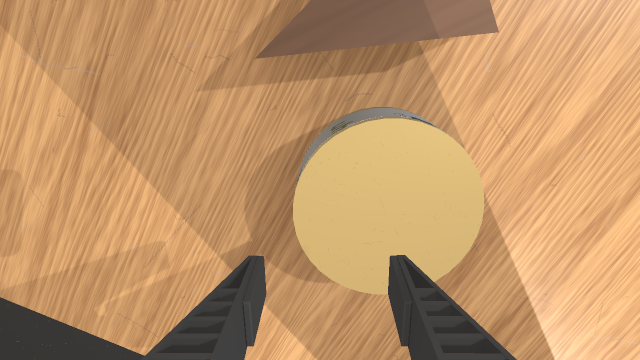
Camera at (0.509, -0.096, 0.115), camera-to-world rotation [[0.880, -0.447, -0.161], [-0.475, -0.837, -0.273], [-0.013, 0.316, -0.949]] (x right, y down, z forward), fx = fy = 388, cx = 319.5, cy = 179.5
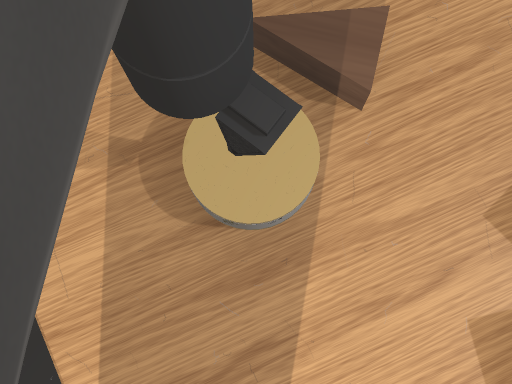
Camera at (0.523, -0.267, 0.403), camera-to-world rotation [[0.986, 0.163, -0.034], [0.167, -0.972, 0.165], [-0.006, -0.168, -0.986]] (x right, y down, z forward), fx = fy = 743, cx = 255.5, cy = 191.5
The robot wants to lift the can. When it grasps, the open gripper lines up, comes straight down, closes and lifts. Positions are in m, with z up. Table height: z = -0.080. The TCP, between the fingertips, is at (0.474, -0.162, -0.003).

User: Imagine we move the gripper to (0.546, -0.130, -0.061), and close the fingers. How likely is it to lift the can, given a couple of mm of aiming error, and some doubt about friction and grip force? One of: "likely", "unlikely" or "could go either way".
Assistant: unlikely
